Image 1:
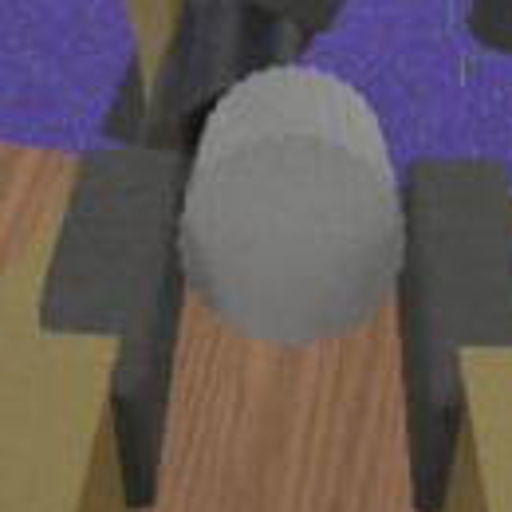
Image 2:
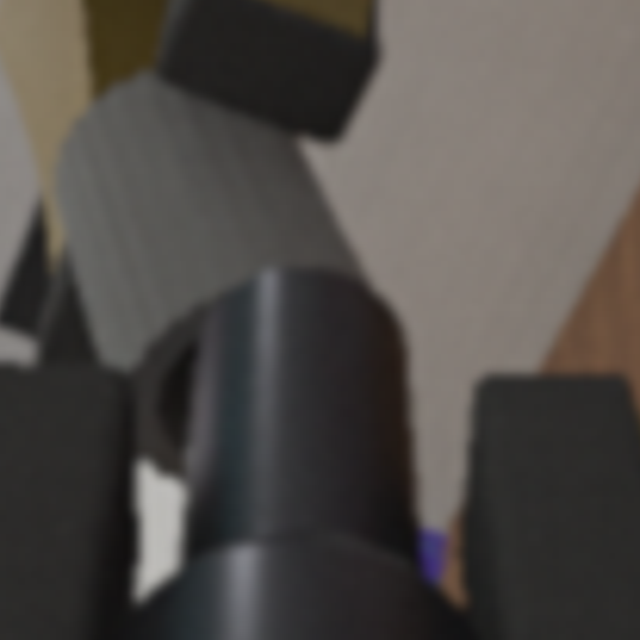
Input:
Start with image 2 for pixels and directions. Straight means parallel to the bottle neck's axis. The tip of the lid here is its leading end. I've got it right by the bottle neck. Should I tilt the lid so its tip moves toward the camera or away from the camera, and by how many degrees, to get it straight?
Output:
Tip toward the camera, 6°
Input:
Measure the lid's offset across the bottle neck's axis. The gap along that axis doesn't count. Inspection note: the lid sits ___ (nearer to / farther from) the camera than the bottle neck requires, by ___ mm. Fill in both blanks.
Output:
Farther from, 5 mm
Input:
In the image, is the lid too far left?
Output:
Yes
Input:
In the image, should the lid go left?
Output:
No
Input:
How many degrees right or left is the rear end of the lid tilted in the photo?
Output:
18° left.
